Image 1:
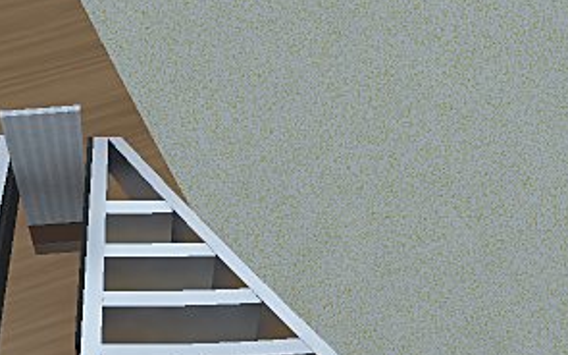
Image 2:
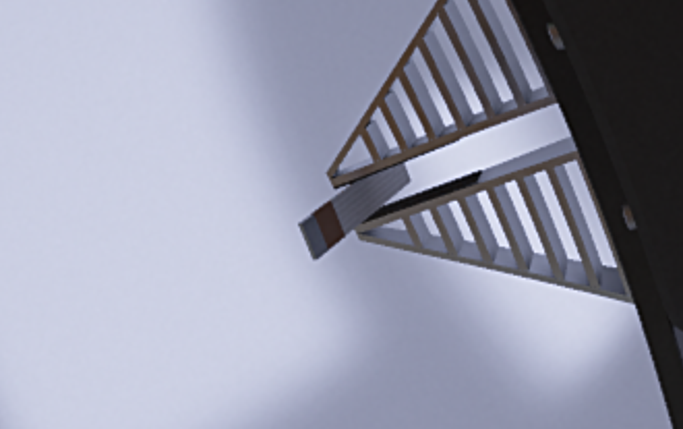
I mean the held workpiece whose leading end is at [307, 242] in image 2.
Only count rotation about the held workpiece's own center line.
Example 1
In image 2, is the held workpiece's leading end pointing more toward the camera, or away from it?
Toward
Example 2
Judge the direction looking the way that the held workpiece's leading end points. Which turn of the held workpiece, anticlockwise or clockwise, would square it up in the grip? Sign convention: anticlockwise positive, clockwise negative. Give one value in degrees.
-7
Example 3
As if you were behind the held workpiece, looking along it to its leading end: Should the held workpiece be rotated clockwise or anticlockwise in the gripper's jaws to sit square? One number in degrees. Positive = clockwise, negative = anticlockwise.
7
